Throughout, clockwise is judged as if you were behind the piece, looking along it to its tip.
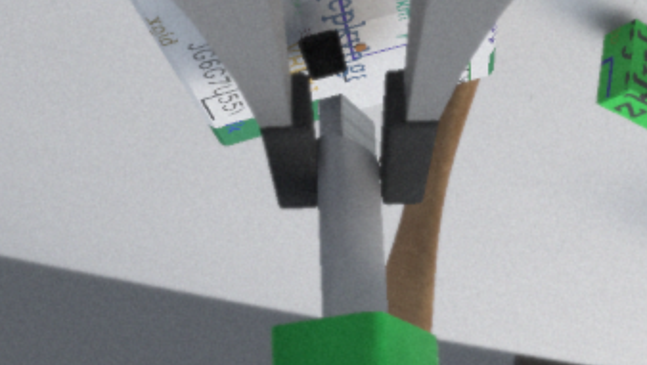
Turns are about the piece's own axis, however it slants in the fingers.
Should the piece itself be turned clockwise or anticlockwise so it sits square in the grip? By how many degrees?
Clockwise, 25°
